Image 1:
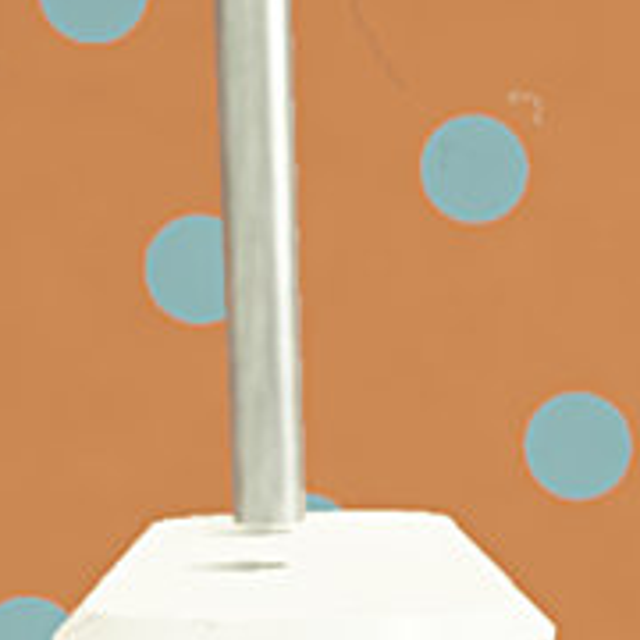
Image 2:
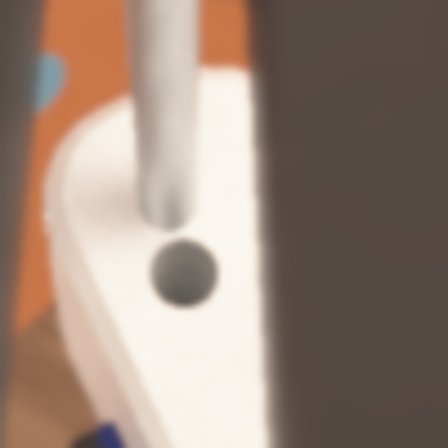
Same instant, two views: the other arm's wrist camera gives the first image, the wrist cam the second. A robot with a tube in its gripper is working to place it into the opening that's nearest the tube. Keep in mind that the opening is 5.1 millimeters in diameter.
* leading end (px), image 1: (269, 521)
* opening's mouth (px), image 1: (247, 532)
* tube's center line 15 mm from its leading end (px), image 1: (260, 249)
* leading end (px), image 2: (168, 203)
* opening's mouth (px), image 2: (184, 273)
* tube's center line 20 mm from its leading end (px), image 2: (165, 107)
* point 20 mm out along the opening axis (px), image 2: (187, 182)
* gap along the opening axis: 0.2 mm
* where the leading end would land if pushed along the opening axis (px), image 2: (168, 204)
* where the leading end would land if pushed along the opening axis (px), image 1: (269, 524)
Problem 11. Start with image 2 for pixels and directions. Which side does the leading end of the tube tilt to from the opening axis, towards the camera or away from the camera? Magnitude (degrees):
0°
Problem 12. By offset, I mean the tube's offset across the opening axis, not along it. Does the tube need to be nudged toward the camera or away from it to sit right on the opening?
Toward it
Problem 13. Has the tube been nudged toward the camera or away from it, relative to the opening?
Away from it
